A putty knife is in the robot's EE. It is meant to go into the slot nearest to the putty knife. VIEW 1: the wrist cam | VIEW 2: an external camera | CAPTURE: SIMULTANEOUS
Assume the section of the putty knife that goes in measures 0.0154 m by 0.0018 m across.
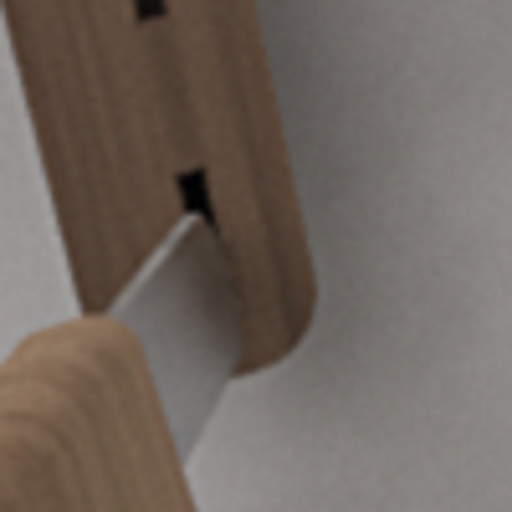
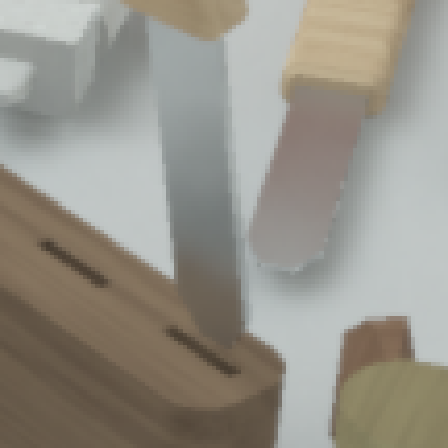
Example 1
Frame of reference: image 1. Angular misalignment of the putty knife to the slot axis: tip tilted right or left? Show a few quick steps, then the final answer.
Tip at (224, 270)
50 mm back along its center line: (147, 388)
If it were straight, that would be at (257, 388)
The difference has a component of 108.7 px left
At about 11.62 px/mm, that's 108.7 / 11.62 = 9.4 mm
Its tail end leans asin(9.4 / 50) = 11° that way, so its tip points right
Final answer: right
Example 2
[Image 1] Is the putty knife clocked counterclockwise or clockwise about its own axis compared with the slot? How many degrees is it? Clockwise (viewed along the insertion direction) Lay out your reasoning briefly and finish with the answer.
Across its tip, its midline runs from (214, 241) to (233, 299)
Matched to the slot, that would run from (217, 240) to (230, 299)
So it's rolled about 5° counterclockwise
Final answer: counterclockwise, 5 deg
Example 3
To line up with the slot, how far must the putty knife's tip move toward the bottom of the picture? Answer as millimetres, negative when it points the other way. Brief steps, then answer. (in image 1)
Tip at (224, 270), slot at (208, 248)
Gap along the axis ≈ 2.6 mm
Pushed straight in, it lands at (222, 265)
Its miss has a component of 16.6 px toward the bottom of the picture
Scale that way ≈ 9.32 px/mm
Offset = 16.6 / 9.32 = 1.8 mm
Final answer: -1.8
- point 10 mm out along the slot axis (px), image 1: (213, 267)
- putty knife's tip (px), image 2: (217, 341)
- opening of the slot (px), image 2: (202, 349)
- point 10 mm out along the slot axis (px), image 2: (207, 302)
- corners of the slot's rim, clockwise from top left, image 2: (163, 330), (176, 324), (242, 369), (229, 375)
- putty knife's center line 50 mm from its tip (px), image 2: (193, 108)
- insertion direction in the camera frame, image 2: [0.02, 0.82, 0.57]
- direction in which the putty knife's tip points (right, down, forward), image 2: [0.19, 0.77, 0.61]
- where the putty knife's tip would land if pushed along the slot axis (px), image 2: (215, 353)
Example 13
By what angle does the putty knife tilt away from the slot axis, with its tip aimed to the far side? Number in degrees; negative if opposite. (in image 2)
6
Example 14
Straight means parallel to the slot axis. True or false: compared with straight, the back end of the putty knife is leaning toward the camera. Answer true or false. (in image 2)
true
